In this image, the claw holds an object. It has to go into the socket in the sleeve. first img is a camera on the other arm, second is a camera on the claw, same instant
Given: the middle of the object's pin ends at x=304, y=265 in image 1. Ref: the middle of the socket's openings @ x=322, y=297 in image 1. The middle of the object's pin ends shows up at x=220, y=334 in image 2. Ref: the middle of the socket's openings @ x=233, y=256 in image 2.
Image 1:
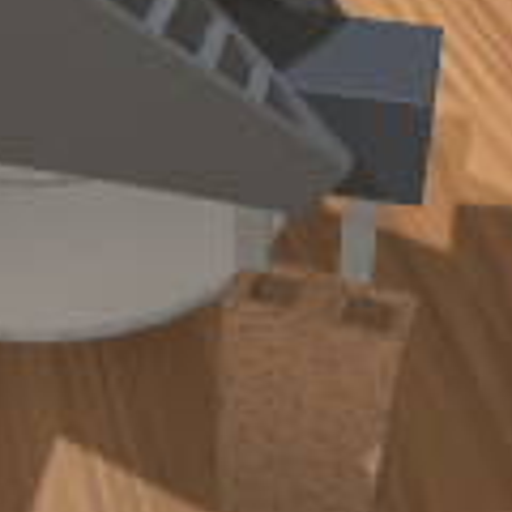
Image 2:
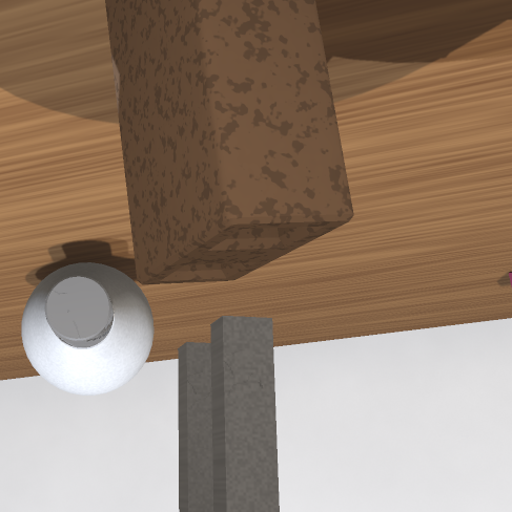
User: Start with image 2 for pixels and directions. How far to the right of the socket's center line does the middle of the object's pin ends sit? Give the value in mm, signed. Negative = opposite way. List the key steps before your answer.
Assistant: Tip at x=220, y=334, socket at x=233, y=256
Gap along the axis ≈ 6.7 mm
Pushed straight in, it lands at x=209, y=252
Its miss has a component of 23.4 px to the left
Scale that way ≈ 12.29 px/mm
Offset = 23.4 / 12.29 = 1.9 mm
=> -1.9
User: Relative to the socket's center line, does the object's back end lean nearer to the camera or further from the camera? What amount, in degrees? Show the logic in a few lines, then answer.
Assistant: If it were straight, the object would be seen about 83° from end-on
It's seen about 80° from end-on
Its back end leans 83 - 80 = 3° nearer to the camera, so its tip points further from the camera
=> Nearer, 3°
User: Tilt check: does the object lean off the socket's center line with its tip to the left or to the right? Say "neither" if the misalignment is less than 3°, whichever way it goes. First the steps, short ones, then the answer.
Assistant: Tip at x=220, y=334
10 mm back along its center line: x=222, y=464
If it were straight, that would be at x=237, y=463
The difference has a component of 14.7 px to the left
At about 13.25 px/mm, that's 14.7 / 13.25 = 1.1 mm
Its back end leans asin(1.1 / 10) = 6° that way, so its tip points to the right
=> Right
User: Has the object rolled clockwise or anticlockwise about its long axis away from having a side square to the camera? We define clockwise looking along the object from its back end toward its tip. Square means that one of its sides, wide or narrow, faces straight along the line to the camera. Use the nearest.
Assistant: Clockwise
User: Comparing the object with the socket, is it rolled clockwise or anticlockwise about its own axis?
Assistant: Anticlockwise
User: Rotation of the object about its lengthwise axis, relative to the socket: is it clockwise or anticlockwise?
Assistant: Anticlockwise
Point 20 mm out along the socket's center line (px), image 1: x=336, y=161
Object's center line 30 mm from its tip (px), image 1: x=311, y=57
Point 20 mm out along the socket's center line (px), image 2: x=268, y=503
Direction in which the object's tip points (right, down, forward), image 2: [0.03, -0.96, 0.28]
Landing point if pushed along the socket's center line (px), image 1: x=300, y=308
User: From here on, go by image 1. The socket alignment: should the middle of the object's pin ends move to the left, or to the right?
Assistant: Right
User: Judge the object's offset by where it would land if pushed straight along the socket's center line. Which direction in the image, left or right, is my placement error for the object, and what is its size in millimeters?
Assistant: Left, 2.5 mm
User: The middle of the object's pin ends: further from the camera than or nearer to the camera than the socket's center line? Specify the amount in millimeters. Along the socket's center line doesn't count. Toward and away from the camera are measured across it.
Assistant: Nearer, 2.5 mm
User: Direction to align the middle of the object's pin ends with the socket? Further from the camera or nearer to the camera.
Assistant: Further
